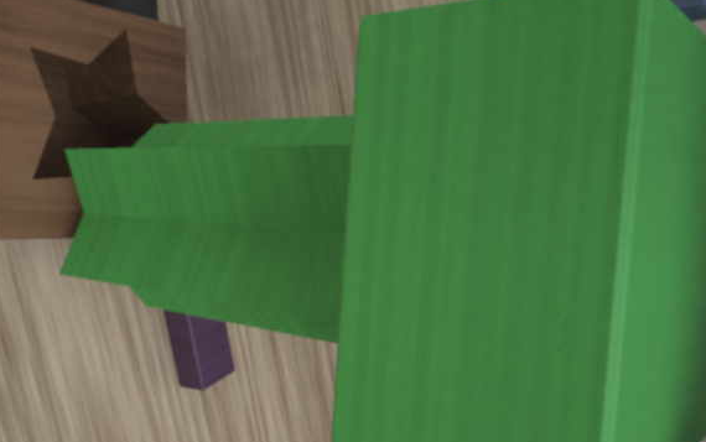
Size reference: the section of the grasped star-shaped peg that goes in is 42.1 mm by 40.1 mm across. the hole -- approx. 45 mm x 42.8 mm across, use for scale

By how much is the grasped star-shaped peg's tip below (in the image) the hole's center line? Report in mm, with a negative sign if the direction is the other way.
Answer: 21.2

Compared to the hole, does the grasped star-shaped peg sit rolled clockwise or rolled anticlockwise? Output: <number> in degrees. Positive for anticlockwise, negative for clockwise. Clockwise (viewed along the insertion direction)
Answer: -1

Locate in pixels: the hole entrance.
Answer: [103, 121]

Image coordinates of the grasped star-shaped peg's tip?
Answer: [124, 214]

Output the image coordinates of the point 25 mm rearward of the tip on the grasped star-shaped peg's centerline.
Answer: [203, 220]

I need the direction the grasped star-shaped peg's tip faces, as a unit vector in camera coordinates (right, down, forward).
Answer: [-0.73, -0.08, 0.68]

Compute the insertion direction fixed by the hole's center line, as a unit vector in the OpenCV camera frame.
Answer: [-0.73, 0.00, 0.69]

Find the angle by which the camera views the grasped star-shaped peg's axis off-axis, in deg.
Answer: 40

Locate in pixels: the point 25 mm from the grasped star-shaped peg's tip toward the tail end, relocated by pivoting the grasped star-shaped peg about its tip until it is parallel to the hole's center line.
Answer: [204, 210]

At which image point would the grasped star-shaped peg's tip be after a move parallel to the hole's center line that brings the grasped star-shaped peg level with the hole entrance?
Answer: [112, 215]

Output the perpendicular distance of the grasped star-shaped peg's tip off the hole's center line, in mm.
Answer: 21.2
